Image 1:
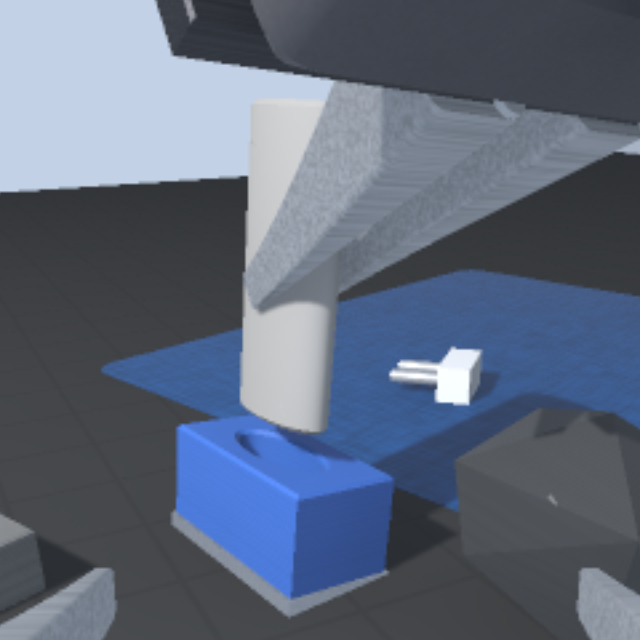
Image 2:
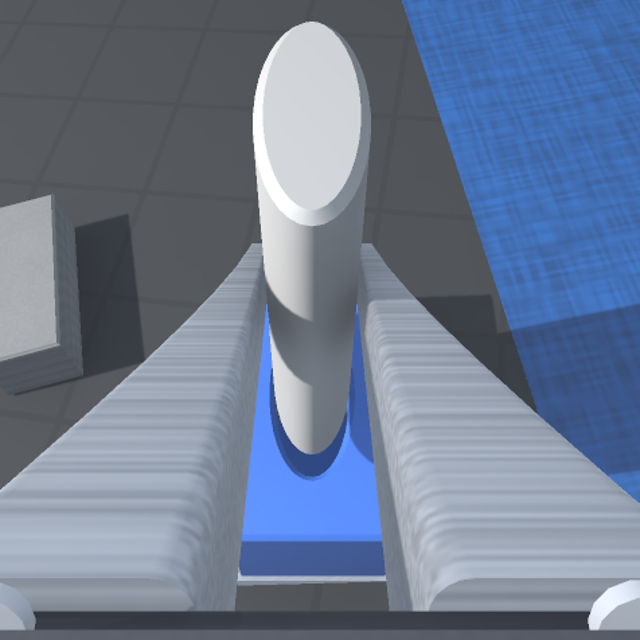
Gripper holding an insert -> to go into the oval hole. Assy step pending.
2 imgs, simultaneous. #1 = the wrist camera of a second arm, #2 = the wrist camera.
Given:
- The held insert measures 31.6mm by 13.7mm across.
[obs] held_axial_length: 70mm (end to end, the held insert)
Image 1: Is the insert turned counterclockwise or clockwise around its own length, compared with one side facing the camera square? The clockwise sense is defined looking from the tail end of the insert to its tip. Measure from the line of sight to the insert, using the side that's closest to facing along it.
Counterclockwise
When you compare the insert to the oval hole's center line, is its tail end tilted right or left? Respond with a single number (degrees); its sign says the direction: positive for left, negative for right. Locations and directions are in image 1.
0.0
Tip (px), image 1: (282, 416)
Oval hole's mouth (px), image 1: (280, 449)
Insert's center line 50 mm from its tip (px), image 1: (294, 198)
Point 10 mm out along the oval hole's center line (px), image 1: (282, 410)
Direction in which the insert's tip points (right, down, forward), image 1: [-0.08, 0.93, 0.36]
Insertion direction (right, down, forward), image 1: [-0.08, 0.93, 0.36]
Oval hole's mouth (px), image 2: (312, 388)
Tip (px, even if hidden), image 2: (311, 369)
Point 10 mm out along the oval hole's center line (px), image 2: (312, 365)
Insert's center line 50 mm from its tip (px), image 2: (311, 206)
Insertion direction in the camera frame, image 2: [0.00, 0.63, 0.78]
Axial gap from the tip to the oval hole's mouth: 8.3 mm
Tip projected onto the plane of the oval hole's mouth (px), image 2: (311, 388)
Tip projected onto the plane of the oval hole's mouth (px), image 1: (280, 449)
